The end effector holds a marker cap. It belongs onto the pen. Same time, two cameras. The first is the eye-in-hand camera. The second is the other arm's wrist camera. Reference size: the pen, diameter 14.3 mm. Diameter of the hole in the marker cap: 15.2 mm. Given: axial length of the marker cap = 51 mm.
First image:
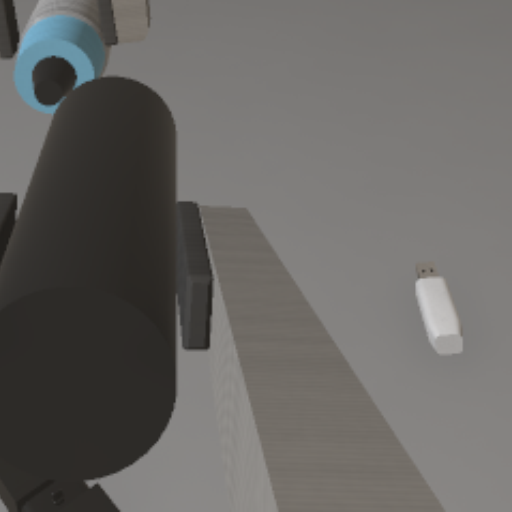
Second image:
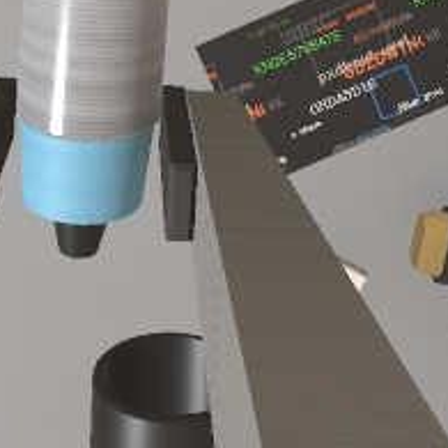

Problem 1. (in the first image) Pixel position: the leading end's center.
[113, 136]
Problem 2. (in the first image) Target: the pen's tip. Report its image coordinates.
[48, 93]
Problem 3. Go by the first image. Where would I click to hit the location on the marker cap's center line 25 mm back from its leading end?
[97, 228]
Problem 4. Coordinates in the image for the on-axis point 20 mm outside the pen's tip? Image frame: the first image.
[23, 159]
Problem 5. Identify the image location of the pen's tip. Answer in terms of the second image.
[78, 247]
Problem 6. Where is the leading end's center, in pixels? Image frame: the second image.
[172, 372]
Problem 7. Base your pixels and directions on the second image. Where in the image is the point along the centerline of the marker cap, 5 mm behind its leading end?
[170, 419]
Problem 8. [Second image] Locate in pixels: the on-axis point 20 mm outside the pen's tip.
[65, 429]
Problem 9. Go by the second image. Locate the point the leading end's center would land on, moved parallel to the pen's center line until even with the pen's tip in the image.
[182, 247]
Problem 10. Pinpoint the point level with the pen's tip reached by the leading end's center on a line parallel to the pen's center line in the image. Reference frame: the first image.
[121, 92]
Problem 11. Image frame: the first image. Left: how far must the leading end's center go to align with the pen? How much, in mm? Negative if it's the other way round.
10.8
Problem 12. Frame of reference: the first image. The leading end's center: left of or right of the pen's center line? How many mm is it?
10.8 mm right
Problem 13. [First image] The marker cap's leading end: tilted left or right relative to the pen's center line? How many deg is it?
0.1 degrees left
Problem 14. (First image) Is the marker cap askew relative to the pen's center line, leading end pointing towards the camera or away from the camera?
Away
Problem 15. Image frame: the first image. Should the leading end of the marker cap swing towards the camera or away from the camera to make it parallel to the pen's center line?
Towards
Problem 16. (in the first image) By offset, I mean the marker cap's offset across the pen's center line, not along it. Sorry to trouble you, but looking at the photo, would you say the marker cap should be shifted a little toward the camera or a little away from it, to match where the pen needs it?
away
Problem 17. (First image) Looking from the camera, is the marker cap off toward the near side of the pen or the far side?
Near side
